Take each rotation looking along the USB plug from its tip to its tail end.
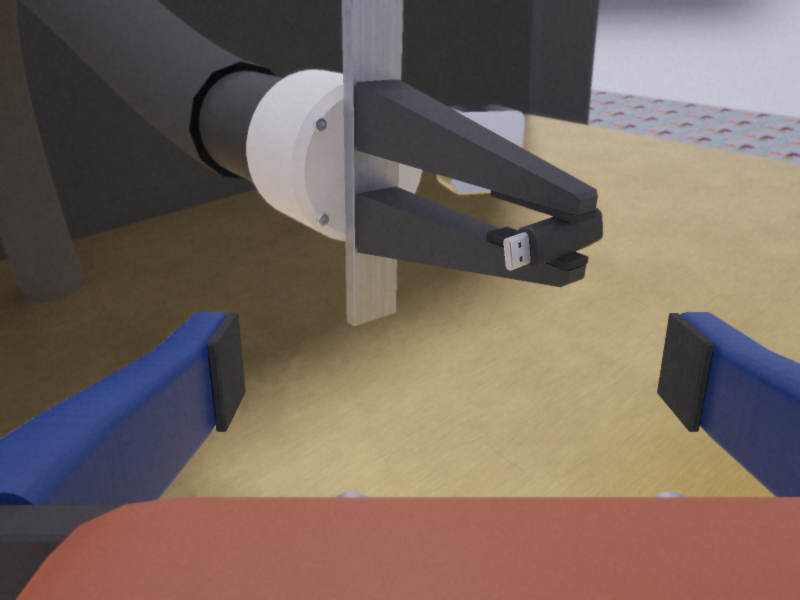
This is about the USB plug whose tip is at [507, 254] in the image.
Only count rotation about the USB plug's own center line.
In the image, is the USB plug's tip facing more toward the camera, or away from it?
toward
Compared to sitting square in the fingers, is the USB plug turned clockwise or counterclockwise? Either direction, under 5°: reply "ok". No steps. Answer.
counterclockwise
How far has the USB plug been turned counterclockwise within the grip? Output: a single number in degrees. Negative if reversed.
12.4
